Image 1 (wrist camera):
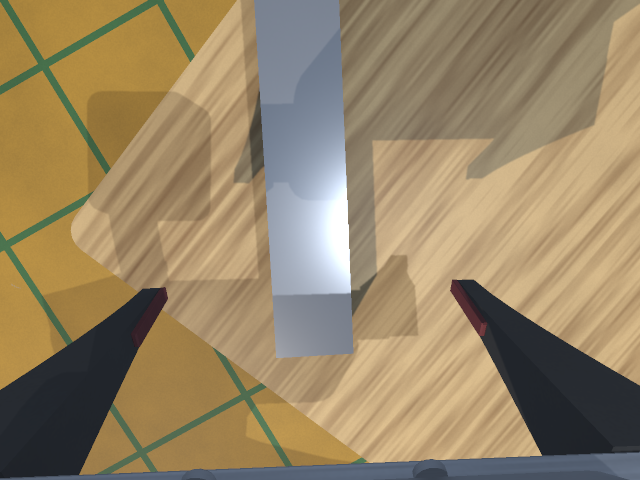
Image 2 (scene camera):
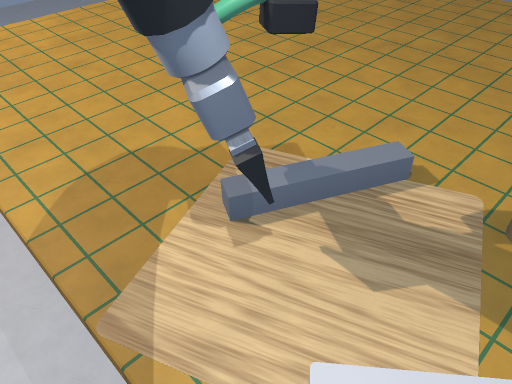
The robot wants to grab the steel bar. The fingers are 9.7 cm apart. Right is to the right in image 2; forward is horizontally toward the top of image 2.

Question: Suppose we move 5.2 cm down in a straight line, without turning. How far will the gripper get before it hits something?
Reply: About 4.8 cm
